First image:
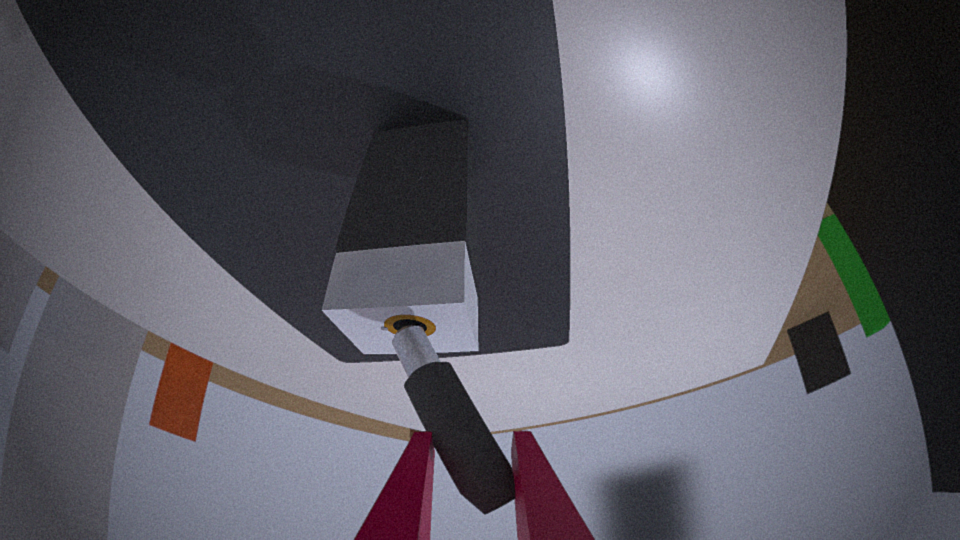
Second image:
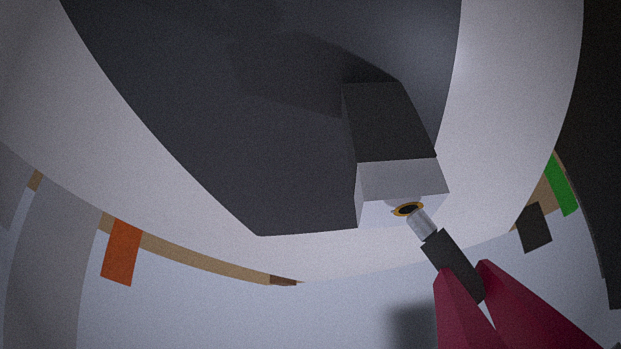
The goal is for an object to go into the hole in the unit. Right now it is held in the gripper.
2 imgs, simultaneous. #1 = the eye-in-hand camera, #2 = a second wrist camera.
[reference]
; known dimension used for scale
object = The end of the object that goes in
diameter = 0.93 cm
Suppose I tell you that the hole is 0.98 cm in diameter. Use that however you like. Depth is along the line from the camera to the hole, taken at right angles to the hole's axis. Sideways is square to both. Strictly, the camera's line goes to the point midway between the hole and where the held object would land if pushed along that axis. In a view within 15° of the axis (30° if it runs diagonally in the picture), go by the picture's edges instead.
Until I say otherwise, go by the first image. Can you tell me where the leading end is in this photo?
(405, 332)

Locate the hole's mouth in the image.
(409, 326)

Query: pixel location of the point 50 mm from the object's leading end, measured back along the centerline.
(500, 504)

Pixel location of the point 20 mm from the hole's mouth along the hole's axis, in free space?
(404, 395)

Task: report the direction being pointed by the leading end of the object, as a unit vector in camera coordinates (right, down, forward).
[-0.49, -0.70, 0.52]

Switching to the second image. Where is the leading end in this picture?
(412, 212)

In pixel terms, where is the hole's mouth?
(408, 209)

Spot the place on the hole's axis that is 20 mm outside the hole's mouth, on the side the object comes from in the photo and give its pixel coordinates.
(417, 251)

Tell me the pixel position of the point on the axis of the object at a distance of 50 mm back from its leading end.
(477, 300)

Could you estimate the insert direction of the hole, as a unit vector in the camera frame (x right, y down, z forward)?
[-0.01, -0.82, 0.58]

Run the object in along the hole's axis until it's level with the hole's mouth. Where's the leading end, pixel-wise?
(410, 206)

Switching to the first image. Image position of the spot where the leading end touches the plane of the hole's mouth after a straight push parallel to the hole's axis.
(406, 321)

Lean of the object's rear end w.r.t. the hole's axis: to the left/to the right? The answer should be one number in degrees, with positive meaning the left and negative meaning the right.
-27

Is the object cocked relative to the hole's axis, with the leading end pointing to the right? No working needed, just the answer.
No

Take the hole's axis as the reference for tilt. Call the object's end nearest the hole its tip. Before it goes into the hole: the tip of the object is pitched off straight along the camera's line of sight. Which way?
Away from the lens

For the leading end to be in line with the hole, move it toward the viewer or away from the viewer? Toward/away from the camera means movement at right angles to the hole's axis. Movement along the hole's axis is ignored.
Away

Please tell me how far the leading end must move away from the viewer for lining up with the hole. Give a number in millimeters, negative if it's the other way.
3.3

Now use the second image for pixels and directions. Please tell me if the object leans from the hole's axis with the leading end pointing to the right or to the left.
Left

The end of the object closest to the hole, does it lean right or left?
It leans left.
